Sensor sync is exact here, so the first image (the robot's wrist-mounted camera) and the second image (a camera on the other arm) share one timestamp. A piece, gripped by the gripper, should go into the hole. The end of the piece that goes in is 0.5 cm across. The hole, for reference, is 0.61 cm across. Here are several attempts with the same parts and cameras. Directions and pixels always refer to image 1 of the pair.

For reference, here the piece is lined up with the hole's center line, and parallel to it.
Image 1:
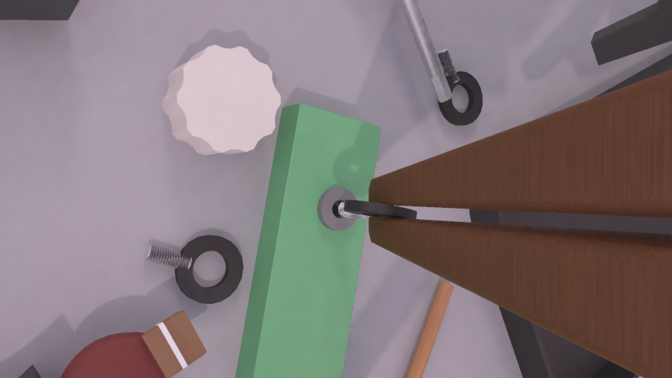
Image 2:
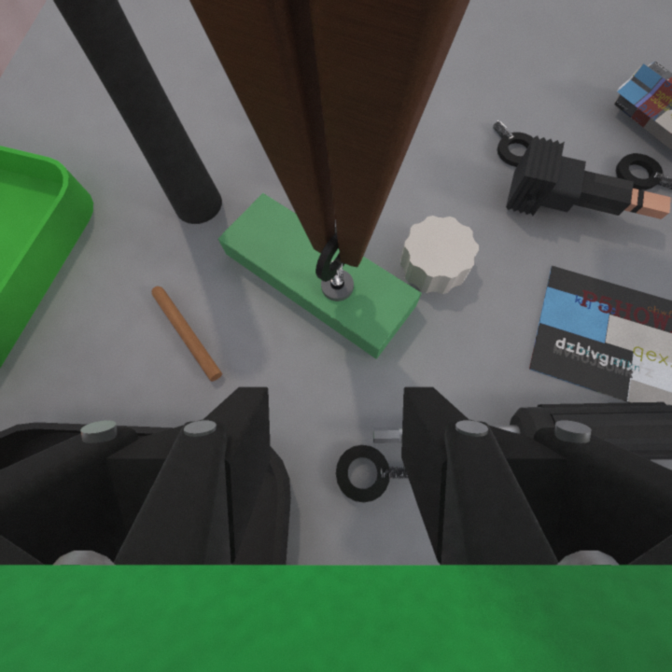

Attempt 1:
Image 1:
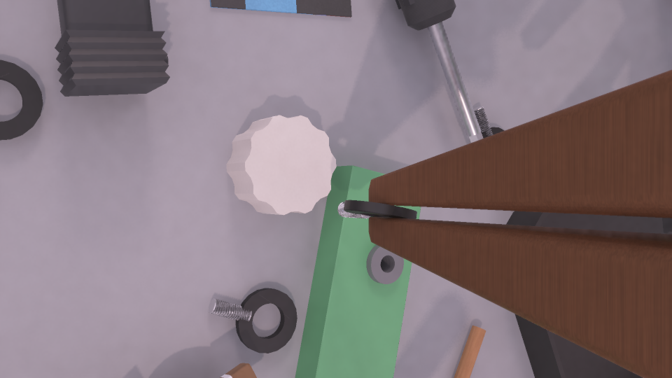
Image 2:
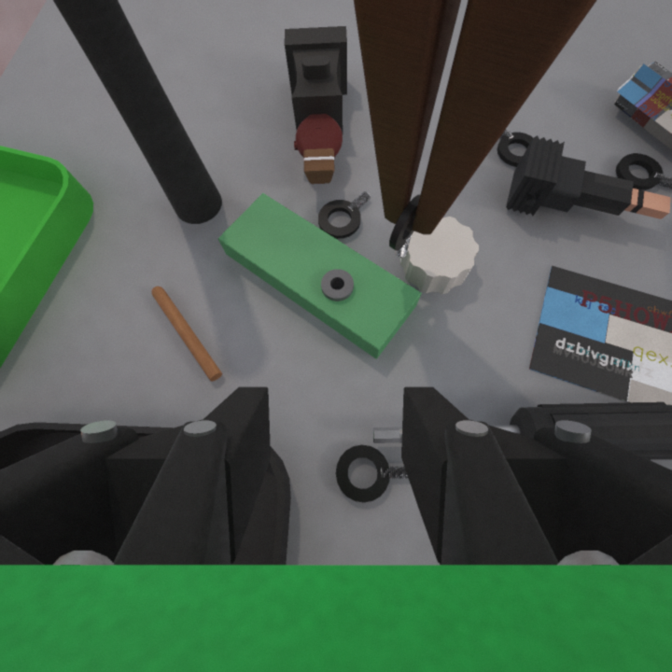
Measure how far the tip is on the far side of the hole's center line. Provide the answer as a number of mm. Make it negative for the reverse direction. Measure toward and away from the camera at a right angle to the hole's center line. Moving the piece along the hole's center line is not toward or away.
-24.2
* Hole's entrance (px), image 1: (387, 264)
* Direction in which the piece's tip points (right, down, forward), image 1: [-0.51, 0.00, 0.86]

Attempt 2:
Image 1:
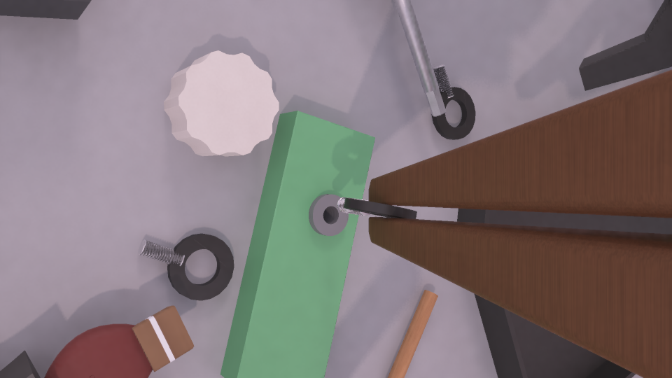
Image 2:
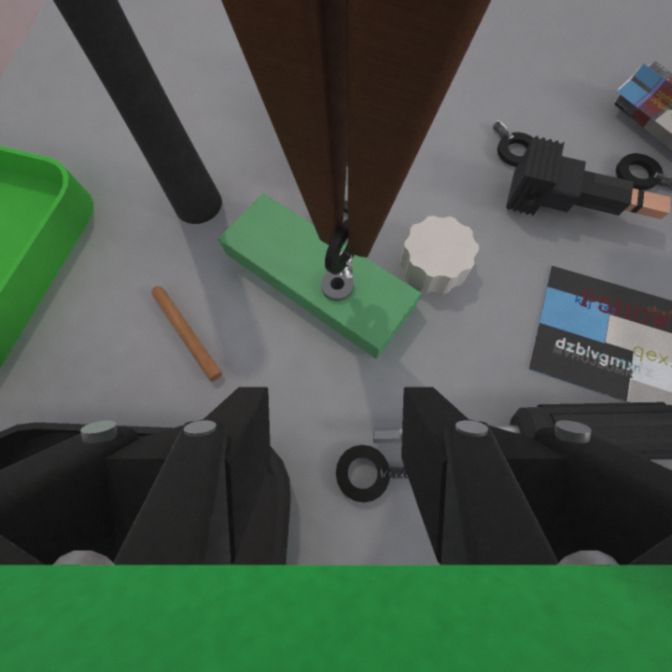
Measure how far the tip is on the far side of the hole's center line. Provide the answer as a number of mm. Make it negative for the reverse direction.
-1.4
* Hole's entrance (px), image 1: (331, 215)
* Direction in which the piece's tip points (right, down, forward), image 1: [-0.52, -0.05, 0.85]

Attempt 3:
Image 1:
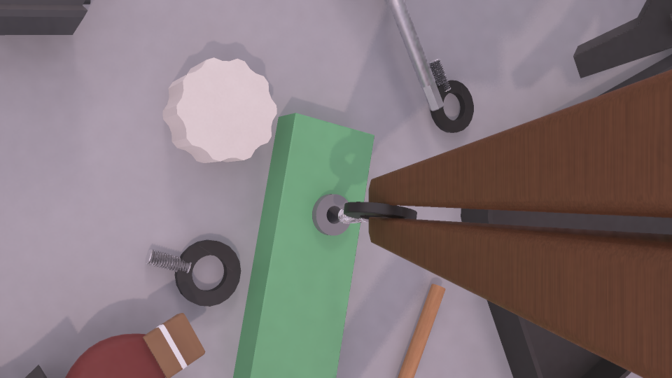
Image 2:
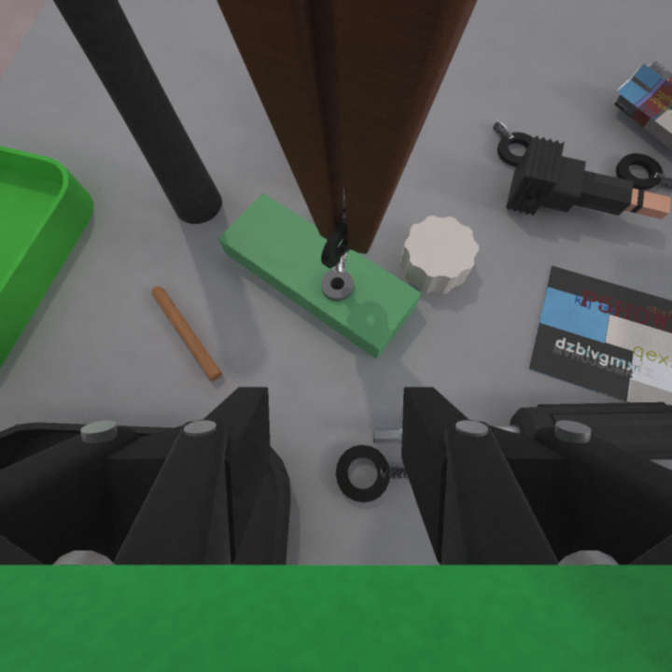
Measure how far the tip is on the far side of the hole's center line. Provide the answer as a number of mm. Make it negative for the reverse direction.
-2.2
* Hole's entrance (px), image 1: (334, 214)
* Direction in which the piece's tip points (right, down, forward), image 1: [-0.51, 0.08, 0.86]

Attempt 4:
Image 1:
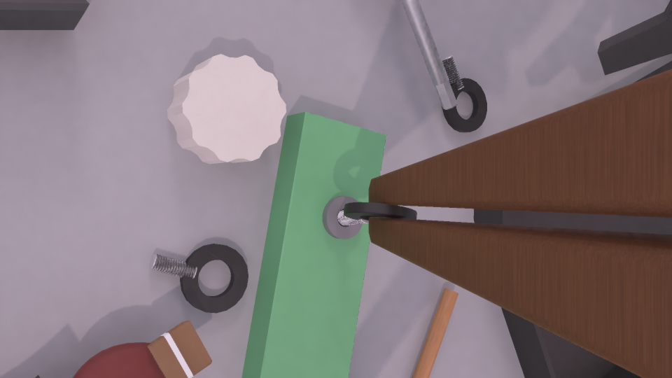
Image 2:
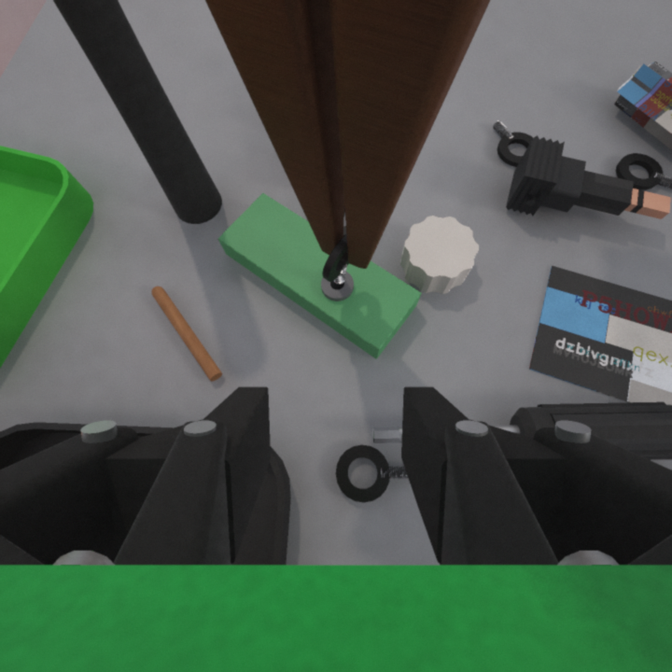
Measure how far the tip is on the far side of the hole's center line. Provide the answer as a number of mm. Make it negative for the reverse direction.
-1.6
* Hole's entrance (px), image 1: (345, 217)
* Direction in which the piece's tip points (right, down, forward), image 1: [-0.52, 0.09, 0.85]

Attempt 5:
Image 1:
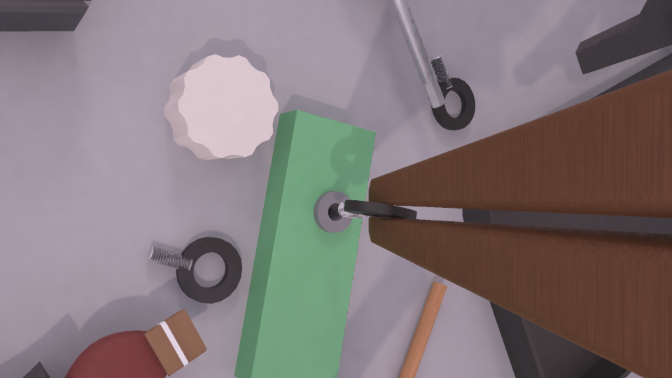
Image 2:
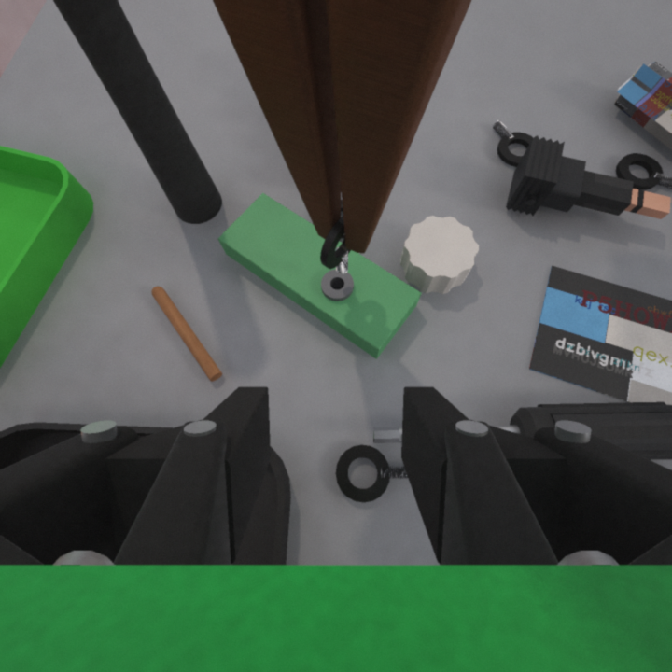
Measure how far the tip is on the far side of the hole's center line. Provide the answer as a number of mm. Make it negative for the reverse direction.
-2.4
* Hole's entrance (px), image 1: (335, 212)
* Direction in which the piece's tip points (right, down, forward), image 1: [-0.51, 0.00, 0.86]
